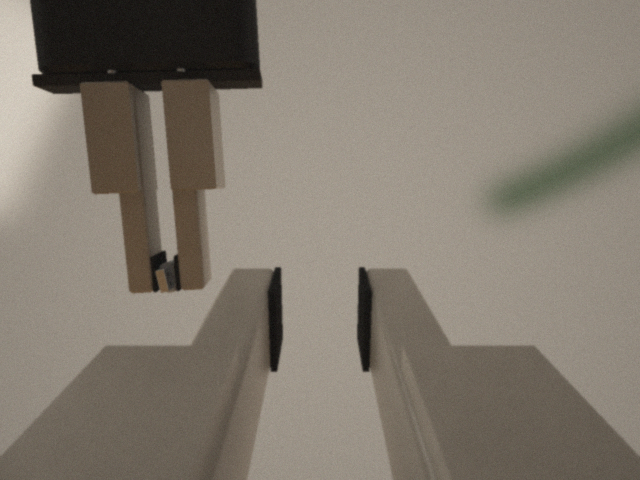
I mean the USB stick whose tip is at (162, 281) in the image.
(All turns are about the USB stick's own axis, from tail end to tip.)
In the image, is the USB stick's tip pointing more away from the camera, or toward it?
toward
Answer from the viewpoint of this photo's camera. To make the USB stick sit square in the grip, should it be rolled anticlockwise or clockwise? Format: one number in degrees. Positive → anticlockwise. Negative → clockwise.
-10
